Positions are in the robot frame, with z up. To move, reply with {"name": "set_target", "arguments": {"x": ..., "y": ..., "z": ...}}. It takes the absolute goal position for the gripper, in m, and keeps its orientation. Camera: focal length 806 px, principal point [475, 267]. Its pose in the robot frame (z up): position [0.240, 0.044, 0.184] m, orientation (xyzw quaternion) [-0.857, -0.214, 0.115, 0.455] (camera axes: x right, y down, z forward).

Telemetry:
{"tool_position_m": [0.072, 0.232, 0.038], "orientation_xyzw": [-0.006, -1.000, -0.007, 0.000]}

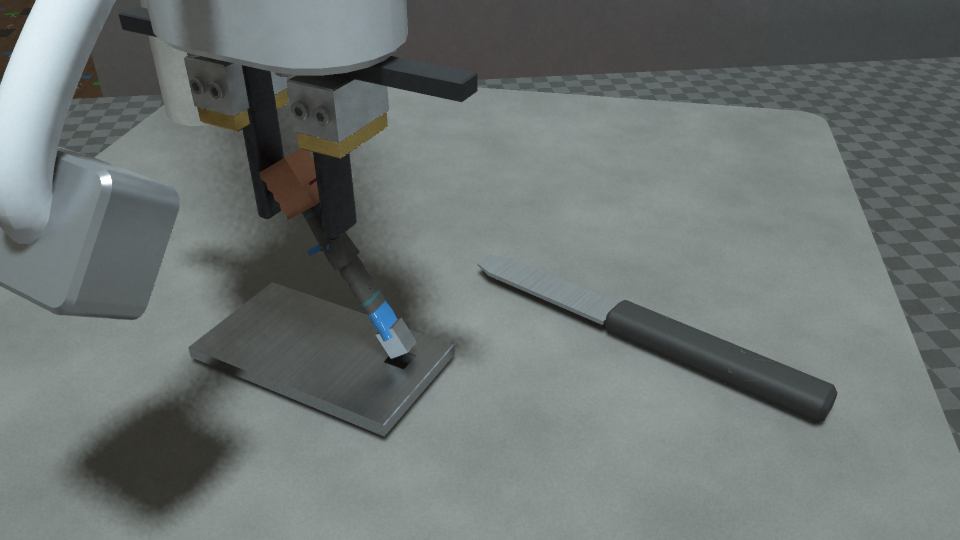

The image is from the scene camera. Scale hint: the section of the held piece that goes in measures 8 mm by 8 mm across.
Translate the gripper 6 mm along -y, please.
{"name": "set_target", "arguments": {"x": 0.072, "y": 0.226, "z": 0.038}}
